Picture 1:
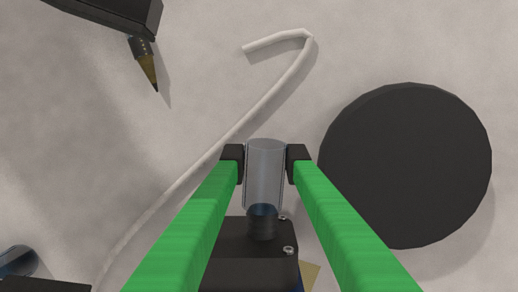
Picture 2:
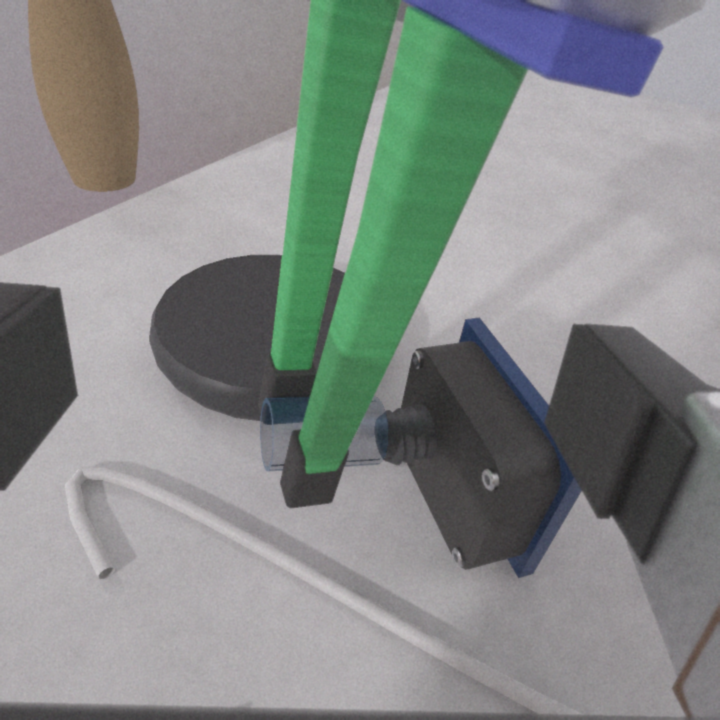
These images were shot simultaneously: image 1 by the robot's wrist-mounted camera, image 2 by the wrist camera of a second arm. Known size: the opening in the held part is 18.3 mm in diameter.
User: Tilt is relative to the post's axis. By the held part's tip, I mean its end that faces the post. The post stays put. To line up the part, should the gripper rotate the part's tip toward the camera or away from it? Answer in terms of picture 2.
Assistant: Rotate the tip 3° toward the camera.
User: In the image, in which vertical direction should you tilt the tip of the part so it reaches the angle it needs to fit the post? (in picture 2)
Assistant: Up
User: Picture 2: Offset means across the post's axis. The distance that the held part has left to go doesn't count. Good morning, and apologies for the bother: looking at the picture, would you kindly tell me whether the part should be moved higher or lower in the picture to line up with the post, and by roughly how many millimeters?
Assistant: Lower, by 3.1 mm
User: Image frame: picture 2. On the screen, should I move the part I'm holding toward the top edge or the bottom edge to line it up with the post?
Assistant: bottom
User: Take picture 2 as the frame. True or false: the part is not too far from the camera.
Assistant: True
